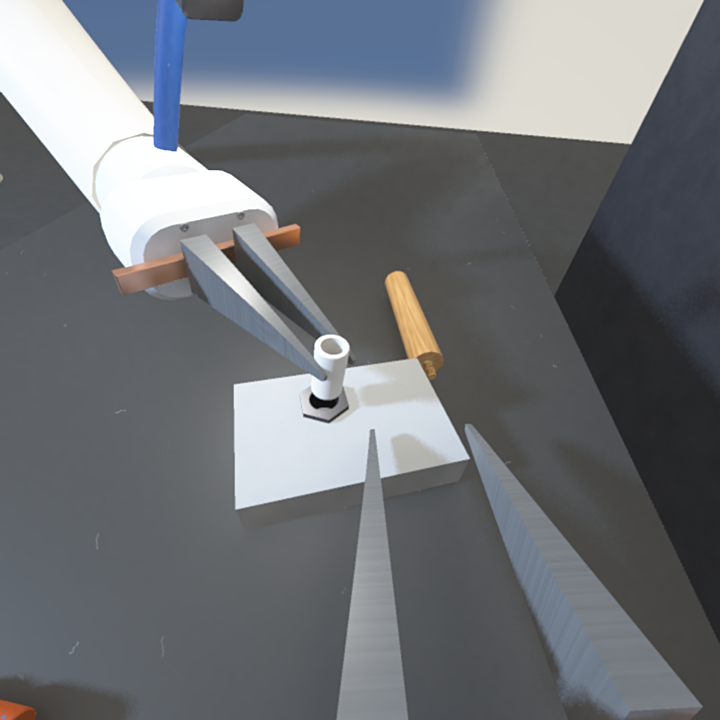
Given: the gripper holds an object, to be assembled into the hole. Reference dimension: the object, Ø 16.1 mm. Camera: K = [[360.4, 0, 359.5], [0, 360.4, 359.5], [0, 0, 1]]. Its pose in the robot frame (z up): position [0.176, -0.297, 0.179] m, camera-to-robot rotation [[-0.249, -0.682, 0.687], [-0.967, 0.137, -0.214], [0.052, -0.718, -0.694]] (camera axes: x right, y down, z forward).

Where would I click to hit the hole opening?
(323, 399)
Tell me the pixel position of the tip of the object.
(326, 387)
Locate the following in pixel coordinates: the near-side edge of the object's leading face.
(326, 399)
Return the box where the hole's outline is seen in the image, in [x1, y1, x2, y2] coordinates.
[308, 387, 338, 410]
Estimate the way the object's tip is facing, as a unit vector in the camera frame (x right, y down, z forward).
[-0.16, 0.68, 0.72]
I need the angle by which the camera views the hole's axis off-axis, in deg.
40 deg
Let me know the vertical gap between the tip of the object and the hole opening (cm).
0.9 cm
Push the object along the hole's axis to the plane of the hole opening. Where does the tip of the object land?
(326, 398)
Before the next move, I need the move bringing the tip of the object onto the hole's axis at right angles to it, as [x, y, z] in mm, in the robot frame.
[0.2, 1.6, 0.0]
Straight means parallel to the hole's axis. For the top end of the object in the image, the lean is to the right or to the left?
right
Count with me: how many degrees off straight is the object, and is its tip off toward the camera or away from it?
3 degrees, away from the camera.
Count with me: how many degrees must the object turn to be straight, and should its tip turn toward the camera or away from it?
3 degrees, toward the camera.
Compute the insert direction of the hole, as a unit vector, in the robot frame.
[0.00, 0.00, -1.00]
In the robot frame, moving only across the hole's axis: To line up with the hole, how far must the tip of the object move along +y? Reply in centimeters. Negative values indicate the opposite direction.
0.2
